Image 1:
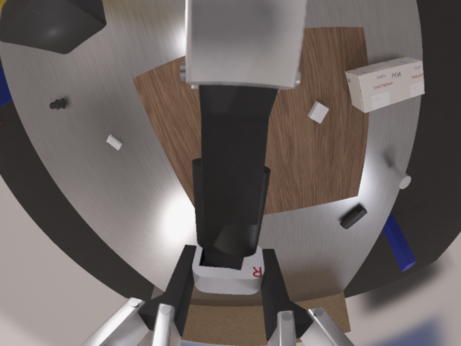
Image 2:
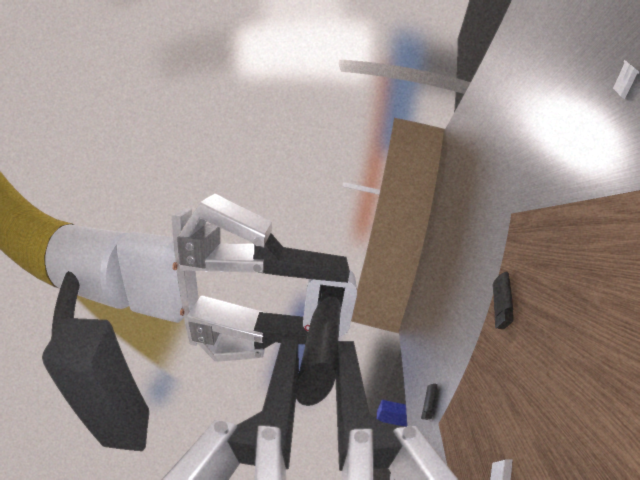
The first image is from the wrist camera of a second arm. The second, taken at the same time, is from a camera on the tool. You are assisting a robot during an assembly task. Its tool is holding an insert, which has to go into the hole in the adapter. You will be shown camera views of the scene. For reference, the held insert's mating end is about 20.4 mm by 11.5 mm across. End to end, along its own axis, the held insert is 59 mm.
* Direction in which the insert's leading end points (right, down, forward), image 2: [0.11, -0.35, 0.93]
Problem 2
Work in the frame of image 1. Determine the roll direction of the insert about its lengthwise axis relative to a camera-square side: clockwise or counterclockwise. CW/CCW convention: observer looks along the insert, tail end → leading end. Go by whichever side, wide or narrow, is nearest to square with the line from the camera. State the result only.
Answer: Clockwise
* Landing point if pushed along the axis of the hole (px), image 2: [326, 306]
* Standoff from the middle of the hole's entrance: 0.6 mm
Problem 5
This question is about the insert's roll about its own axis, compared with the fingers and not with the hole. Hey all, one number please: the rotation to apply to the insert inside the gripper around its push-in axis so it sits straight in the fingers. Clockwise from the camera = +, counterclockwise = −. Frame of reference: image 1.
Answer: -16°
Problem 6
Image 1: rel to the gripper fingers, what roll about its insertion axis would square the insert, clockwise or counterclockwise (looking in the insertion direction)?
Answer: counterclockwise
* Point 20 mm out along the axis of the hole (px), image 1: [220, 233]
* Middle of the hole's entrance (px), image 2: [329, 302]
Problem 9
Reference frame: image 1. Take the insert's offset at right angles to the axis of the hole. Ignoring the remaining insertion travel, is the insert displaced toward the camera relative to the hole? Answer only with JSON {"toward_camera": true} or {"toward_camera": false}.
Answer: {"toward_camera": true}
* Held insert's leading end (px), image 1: [225, 259]
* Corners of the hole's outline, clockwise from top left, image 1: [202, 248], [240, 250], [240, 268], [198, 265]
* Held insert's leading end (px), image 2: [326, 307]
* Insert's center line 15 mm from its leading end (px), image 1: [226, 242]
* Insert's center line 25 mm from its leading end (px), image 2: [322, 335]
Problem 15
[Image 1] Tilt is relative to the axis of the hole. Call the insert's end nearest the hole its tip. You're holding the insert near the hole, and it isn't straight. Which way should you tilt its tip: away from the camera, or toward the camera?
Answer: toward
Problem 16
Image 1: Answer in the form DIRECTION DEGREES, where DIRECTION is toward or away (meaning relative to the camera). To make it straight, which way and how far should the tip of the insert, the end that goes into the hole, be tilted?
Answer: toward 3
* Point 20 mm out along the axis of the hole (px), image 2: [328, 324]
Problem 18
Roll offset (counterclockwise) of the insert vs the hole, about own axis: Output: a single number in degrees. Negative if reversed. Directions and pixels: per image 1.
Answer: -11
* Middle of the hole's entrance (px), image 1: [220, 258]
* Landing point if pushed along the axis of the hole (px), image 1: [225, 260]
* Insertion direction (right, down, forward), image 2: [0.06, -0.34, 0.94]
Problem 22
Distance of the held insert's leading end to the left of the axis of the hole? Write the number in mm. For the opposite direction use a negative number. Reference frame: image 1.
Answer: -2.9
